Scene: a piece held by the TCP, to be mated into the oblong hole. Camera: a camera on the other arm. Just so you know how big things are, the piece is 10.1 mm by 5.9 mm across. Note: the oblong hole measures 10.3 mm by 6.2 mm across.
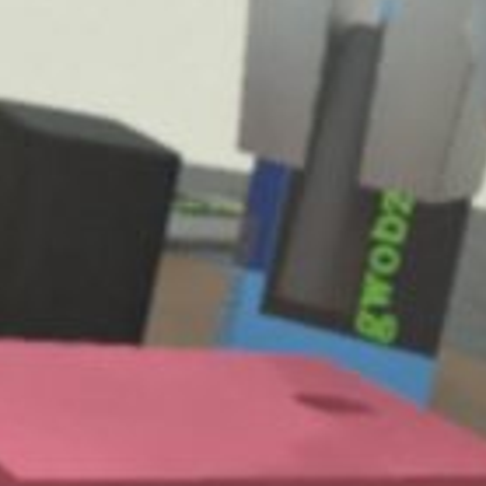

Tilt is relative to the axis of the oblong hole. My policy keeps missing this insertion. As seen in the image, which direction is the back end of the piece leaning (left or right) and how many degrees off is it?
Right, 2 degrees

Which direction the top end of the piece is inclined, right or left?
It is inclined to the right.

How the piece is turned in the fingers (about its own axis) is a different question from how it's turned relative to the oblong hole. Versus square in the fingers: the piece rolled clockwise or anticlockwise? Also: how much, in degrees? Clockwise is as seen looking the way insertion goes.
Clockwise, 7°

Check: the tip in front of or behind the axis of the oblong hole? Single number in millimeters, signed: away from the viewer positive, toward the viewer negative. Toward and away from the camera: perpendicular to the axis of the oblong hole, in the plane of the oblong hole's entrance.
-6.1

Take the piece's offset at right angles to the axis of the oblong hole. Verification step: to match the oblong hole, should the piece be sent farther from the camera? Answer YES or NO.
YES

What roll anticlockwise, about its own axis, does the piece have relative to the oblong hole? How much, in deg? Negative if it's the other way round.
15

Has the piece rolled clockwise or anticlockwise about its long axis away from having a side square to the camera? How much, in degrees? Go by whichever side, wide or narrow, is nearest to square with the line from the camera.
Clockwise, 32°
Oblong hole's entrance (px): x=335, y=403
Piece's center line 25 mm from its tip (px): x=373, y=82
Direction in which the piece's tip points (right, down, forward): [-0.27, 0.96, -0.06]
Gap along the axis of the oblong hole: 10.8 mm
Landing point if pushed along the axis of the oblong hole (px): x=291, y=406
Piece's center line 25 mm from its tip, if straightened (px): x=363, y=79
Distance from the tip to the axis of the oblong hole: 7.6 mm
